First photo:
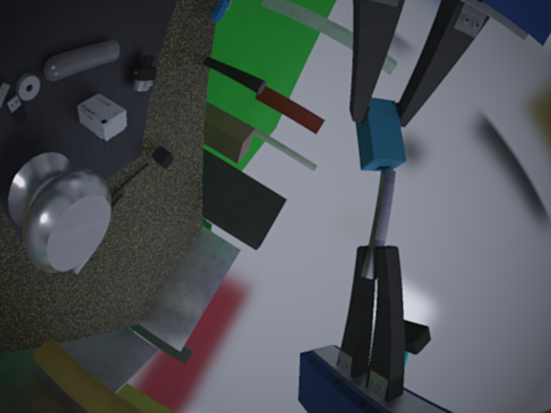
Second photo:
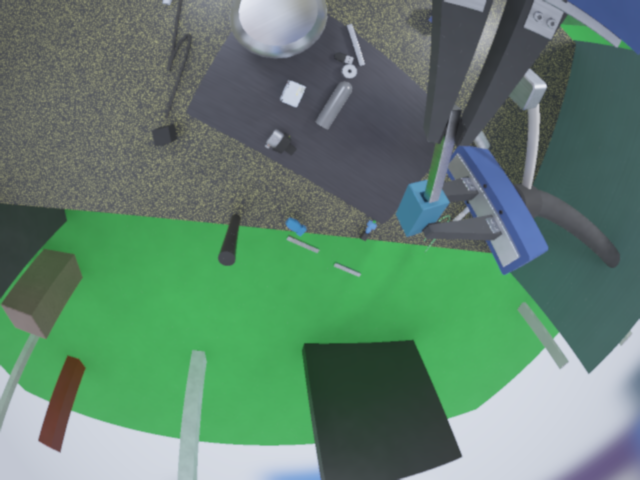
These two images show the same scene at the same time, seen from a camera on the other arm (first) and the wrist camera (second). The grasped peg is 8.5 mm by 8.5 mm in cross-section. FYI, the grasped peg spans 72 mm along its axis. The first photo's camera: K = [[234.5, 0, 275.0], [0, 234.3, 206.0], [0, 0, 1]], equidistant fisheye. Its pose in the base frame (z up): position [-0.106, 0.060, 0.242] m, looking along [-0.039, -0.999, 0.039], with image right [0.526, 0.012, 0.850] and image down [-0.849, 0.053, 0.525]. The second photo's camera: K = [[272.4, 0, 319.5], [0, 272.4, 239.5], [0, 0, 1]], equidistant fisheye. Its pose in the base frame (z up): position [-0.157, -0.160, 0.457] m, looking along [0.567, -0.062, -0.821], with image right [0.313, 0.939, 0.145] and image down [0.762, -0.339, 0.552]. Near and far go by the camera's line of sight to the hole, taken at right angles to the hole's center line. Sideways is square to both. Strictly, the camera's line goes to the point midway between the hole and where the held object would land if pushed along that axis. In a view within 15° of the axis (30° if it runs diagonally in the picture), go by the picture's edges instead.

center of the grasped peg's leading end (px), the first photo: (388, 171)
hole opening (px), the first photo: (383, 168)
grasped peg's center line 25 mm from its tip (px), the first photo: (383, 206)
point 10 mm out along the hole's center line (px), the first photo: (384, 182)
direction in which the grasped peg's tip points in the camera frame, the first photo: [0.24, -0.96, 0.13]
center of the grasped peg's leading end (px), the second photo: (431, 197)
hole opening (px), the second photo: (427, 196)
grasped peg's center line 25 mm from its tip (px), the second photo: (438, 170)
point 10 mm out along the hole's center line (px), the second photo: (431, 188)
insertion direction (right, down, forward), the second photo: [0.02, 0.41, 0.91]
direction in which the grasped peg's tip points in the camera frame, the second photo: [0.09, 0.61, 0.79]
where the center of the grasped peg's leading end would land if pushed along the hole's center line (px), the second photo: (430, 199)
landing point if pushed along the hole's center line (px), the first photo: (388, 168)
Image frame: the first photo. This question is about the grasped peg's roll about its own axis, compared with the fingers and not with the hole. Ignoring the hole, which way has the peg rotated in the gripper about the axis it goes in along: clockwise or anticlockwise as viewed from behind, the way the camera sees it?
anticlockwise
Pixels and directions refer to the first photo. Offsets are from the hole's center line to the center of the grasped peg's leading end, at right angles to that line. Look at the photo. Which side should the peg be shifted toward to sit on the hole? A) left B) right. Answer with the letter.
A
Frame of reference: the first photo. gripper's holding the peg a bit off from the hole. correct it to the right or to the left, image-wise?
to the left
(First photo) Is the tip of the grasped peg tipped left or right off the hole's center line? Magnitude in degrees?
12° right
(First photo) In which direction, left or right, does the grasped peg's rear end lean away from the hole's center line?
left
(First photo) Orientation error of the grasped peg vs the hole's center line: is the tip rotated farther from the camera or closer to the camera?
farther
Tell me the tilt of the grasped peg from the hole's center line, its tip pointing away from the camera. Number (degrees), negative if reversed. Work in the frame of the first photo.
7
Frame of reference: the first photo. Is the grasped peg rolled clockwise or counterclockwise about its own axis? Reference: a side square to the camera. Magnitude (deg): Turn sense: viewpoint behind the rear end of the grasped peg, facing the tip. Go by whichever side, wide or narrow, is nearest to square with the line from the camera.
Hard to tell from this view: probably between 43° clockwise and 4° clockwise. I'd look again from closer, or from another side.
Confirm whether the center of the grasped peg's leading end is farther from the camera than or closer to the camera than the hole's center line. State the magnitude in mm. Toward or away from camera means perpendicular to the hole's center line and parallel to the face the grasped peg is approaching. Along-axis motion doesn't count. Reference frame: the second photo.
1 mm closer
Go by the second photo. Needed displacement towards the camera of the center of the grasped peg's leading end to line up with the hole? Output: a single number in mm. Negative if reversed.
-1
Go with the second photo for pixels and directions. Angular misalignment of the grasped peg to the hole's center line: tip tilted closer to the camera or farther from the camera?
closer
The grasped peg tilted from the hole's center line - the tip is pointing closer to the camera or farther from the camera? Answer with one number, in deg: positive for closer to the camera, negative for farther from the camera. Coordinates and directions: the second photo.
9
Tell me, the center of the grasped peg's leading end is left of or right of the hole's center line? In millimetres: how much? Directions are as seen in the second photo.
3 mm right
